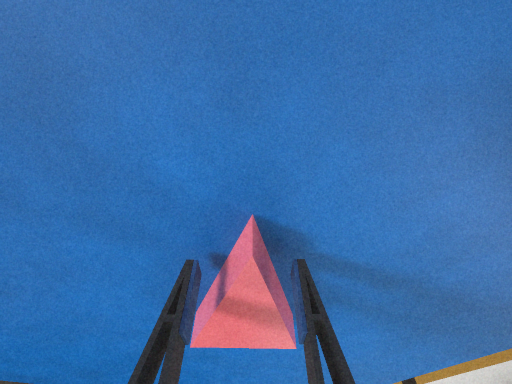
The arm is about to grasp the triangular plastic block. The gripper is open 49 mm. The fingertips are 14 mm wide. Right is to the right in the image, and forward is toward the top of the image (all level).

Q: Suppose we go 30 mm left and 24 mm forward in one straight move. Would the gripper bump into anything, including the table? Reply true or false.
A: true
